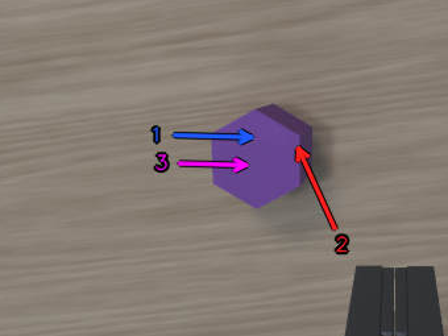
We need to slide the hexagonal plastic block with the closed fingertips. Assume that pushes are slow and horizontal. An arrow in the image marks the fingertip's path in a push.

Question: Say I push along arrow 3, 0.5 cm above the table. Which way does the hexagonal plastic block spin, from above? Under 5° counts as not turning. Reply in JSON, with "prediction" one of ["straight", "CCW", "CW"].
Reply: {"prediction": "CCW"}
